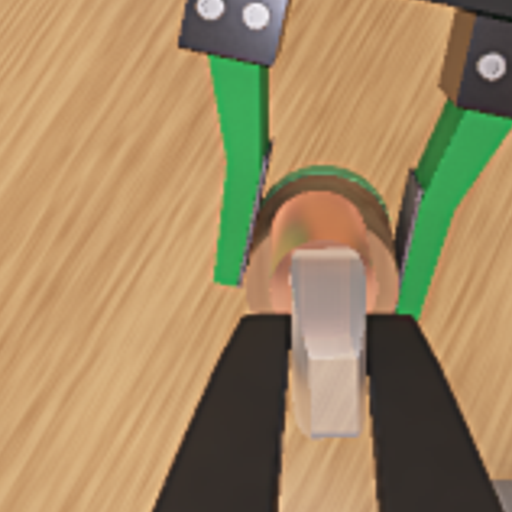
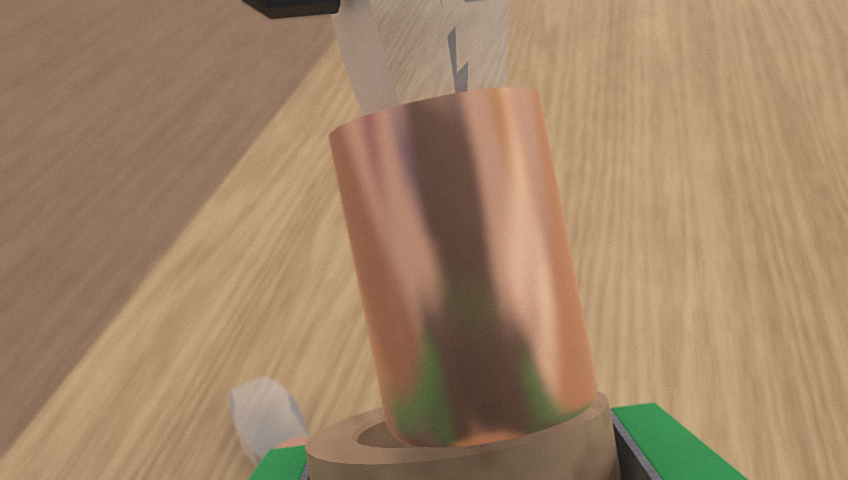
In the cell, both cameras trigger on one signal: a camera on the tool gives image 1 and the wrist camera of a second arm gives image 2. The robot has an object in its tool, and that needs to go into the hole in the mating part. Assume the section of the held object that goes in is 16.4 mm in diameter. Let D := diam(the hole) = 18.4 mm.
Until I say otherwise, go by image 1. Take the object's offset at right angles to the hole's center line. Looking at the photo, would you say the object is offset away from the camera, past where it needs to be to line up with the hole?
No
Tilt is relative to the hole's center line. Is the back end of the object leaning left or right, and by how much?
Right, 3°
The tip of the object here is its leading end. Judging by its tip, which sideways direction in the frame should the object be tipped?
Right
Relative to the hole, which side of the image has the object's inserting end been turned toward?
Left
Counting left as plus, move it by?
-0.9 mm
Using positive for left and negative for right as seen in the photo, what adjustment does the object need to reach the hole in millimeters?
-0.9 mm
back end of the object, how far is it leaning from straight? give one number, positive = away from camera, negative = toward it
-2°
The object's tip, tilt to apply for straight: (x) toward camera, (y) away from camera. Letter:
x
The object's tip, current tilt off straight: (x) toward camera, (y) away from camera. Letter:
y
